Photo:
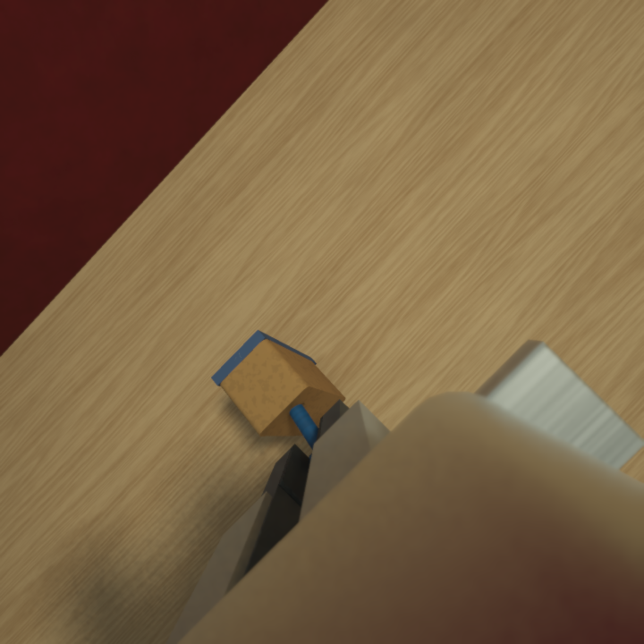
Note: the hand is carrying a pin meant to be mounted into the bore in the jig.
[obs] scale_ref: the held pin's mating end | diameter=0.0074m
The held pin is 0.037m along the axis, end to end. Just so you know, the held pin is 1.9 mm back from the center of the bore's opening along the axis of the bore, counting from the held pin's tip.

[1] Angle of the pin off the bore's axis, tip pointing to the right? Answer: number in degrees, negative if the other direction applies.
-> 6
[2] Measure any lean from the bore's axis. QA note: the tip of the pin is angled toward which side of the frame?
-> Right
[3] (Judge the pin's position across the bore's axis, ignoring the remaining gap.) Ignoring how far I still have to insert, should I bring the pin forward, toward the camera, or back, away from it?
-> I should bring it back.
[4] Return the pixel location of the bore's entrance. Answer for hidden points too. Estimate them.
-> (298, 409)
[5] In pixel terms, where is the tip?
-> (296, 409)
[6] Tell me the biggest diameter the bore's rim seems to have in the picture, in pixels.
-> 17
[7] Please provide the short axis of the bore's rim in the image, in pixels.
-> 5
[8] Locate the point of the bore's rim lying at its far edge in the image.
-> (299, 410)
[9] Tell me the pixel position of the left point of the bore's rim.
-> (291, 414)
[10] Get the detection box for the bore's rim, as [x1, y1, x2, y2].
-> [291, 403, 304, 415]
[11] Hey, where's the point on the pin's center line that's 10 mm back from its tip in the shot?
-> (307, 426)
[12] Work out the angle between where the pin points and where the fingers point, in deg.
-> 58
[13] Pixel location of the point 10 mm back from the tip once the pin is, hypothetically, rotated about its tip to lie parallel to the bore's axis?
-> (310, 426)
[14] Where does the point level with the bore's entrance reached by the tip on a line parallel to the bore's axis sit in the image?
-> (293, 406)
